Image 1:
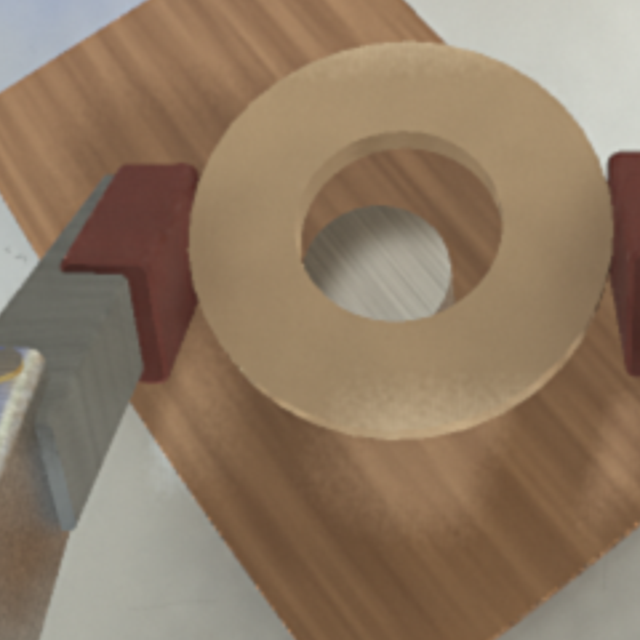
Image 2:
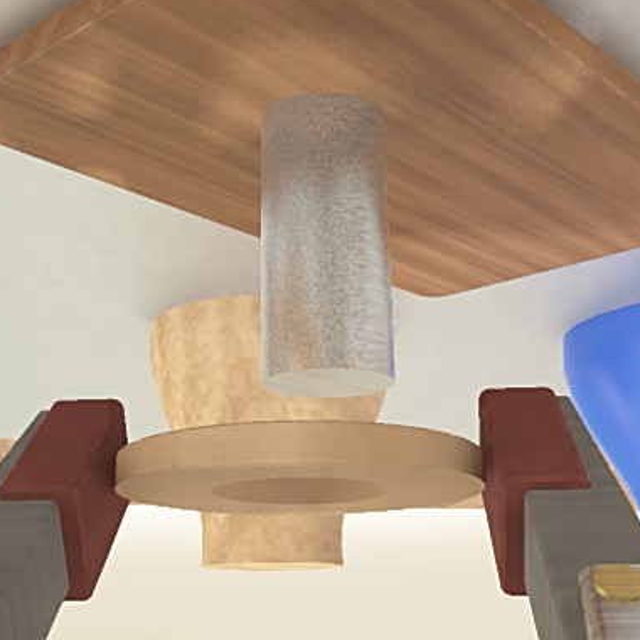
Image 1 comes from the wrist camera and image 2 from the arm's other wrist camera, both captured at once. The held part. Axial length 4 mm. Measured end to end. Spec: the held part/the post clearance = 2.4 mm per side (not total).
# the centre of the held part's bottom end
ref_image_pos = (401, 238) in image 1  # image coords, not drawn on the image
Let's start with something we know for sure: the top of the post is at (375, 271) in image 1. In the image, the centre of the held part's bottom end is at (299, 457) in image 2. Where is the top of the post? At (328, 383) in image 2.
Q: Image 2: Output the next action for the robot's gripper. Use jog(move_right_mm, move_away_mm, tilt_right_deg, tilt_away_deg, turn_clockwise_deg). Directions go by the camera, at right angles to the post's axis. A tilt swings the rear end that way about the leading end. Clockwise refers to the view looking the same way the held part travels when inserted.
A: jog(3.6, -0.2, 0, 1, 0)
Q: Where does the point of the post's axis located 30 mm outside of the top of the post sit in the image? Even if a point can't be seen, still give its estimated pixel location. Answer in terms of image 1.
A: (343, 143)
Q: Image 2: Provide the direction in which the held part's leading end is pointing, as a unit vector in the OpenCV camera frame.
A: [-0.01, -0.93, 0.37]
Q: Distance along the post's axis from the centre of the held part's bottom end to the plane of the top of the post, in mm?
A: 9.0 mm
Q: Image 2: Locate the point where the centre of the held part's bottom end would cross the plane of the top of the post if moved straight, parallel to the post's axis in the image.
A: (299, 384)
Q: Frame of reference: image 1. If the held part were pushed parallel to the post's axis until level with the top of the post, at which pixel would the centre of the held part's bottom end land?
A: (408, 271)
